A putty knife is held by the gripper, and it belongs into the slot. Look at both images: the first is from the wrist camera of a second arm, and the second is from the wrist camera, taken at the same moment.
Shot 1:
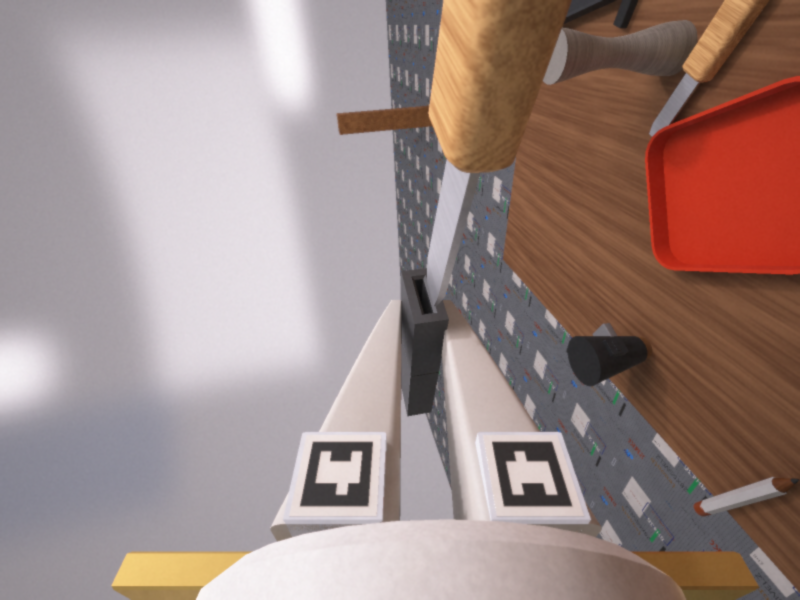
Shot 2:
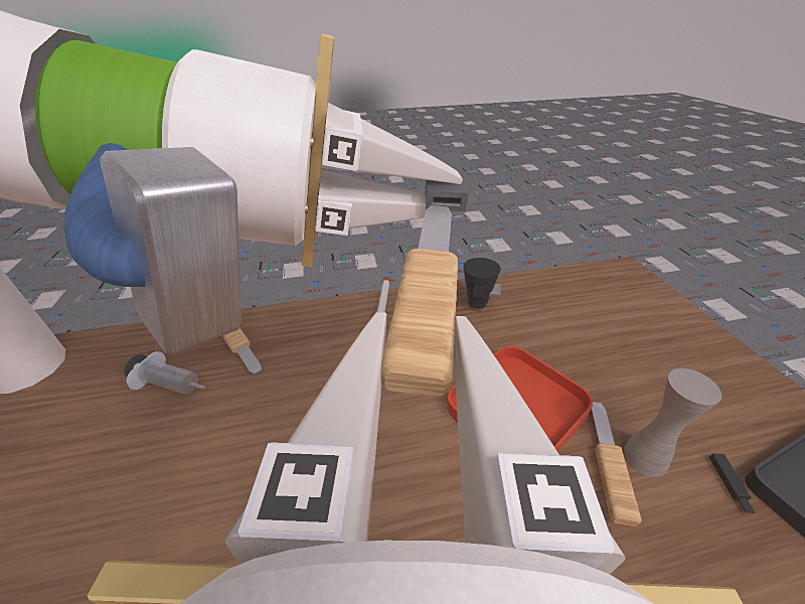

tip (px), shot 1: [432, 293]
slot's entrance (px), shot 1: [423, 293]
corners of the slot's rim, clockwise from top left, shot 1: [414, 277], [423, 276], [433, 311], [424, 312]
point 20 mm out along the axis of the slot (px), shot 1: [428, 246]
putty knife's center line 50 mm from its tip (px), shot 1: [467, 143]
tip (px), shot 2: [439, 206]
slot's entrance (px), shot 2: [446, 201]
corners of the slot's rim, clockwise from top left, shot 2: [433, 198], [460, 199], [459, 204], [433, 203]
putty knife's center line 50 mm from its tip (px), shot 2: [431, 260]
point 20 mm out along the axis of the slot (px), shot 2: [448, 218]
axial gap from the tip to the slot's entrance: 4 mm
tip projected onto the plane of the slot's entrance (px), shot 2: [439, 203]
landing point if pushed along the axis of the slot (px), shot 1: [430, 303]
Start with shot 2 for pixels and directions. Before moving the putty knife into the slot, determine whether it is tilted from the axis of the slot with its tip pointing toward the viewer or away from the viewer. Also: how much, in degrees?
toward, 0.8°
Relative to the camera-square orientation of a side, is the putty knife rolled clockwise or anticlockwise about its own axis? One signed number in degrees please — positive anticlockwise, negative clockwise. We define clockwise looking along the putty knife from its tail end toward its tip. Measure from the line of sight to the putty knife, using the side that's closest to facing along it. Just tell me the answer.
+2.1
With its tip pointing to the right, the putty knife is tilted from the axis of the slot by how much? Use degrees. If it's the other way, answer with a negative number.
+6.0
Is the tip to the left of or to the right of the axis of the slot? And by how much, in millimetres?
left, 4 mm
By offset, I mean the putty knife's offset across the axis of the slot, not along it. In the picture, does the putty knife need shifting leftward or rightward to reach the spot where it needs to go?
It needs shifting rightward.
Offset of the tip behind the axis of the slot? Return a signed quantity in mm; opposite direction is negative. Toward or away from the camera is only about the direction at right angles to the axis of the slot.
+1
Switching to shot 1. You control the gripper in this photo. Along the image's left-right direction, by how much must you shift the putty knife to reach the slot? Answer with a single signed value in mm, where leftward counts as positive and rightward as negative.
+2 mm
